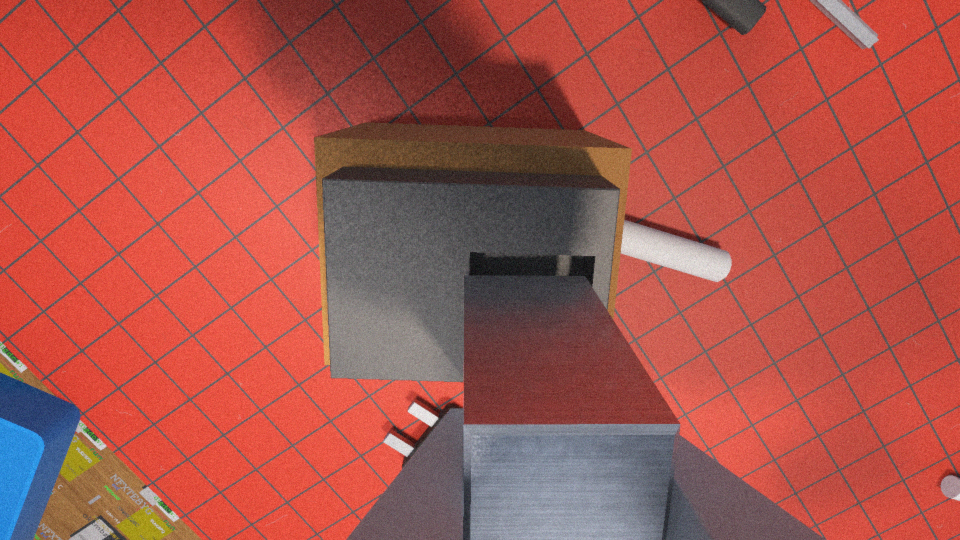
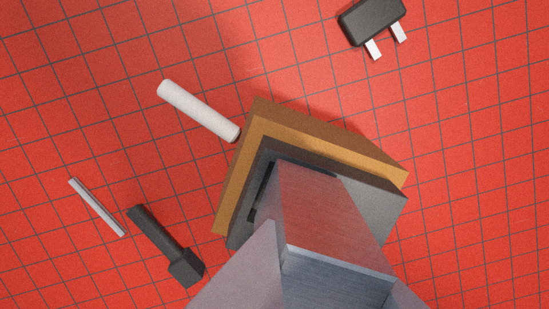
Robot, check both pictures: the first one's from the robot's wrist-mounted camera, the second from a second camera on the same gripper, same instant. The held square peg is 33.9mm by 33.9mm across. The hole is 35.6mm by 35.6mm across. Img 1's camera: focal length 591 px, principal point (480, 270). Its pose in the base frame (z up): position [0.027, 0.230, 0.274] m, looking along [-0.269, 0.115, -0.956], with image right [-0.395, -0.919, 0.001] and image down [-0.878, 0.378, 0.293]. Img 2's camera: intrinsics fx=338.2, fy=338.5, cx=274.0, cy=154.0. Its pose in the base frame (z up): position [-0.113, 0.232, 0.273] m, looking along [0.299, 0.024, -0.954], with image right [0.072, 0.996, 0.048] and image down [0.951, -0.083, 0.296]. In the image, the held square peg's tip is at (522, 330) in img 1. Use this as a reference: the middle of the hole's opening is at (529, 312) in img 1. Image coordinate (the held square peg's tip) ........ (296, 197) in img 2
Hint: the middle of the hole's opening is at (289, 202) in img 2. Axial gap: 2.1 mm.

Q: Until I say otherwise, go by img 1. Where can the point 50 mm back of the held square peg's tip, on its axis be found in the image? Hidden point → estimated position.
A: (544, 422)
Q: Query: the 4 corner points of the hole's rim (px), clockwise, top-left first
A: (469, 252), (595, 256), (584, 369), (466, 366)
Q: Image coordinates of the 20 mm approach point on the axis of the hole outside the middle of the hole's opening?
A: (535, 340)
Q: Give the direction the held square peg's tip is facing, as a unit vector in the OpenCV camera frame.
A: [-0.02, -0.29, 0.96]
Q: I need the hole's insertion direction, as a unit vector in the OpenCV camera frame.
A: [0.00, -0.29, 0.96]
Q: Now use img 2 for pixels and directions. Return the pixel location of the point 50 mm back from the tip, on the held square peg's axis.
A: (308, 253)
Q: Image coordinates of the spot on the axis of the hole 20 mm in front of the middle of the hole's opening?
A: (293, 221)
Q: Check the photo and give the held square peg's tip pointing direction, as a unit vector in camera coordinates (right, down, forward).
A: [-0.02, -0.29, 0.96]
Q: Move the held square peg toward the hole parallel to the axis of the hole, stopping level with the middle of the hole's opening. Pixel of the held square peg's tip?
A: (296, 195)
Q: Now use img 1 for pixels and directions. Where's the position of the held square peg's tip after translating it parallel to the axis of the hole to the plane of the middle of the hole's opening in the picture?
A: (521, 327)
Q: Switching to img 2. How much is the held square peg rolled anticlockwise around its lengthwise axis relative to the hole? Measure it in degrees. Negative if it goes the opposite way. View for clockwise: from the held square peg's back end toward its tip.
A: 1
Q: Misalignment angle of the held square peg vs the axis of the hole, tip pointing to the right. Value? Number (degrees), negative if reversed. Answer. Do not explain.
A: 1
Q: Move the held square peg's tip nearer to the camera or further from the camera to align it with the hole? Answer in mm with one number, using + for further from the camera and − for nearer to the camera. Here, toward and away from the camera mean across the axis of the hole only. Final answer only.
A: 2.8
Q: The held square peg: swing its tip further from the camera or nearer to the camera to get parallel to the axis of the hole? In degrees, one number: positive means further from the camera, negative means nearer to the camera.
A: -1
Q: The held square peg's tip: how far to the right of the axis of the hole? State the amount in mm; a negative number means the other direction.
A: 4.1
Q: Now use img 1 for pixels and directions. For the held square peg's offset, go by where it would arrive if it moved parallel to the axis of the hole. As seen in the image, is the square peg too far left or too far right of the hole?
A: Too far left
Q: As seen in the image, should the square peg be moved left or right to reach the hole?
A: Right
